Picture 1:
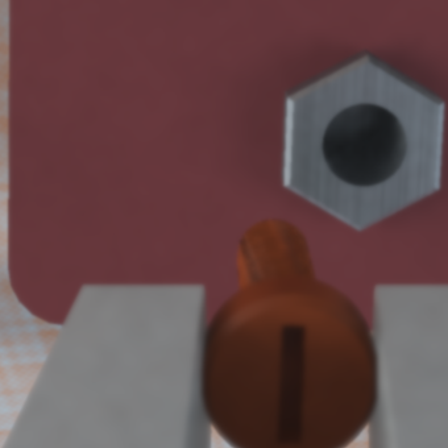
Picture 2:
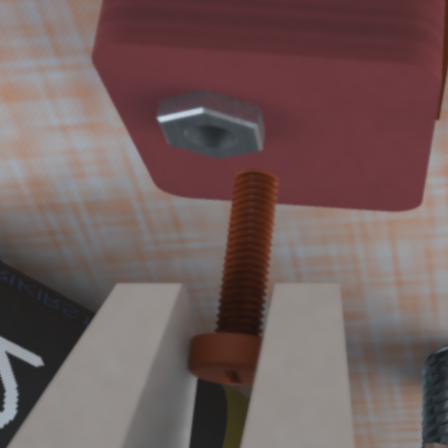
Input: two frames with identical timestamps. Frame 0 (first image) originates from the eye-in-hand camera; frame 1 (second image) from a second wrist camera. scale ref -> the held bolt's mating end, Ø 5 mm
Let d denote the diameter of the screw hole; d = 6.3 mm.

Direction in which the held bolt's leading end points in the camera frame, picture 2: [0.06, -0.93, 0.36]
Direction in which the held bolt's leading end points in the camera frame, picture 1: [-0.06, -0.15, 0.99]
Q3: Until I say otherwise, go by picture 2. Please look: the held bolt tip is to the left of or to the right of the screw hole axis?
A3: Right
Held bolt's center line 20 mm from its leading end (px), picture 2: (236, 353)
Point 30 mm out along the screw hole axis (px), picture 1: (431, 276)
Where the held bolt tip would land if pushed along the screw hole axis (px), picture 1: (268, 221)
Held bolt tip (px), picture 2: (257, 176)
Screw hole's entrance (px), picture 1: (364, 145)
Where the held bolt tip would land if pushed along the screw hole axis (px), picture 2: (264, 117)
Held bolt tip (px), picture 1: (272, 252)
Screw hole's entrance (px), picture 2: (211, 137)
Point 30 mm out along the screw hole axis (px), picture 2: (175, 385)
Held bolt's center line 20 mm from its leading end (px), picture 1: (288, 366)
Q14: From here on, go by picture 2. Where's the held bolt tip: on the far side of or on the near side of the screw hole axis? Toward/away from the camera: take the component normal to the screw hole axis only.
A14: Near side
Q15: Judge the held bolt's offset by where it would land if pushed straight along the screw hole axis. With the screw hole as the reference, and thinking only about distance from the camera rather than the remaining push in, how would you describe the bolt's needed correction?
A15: Further from the camera
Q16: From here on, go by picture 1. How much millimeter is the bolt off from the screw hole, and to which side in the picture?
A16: 8.5 mm to the left
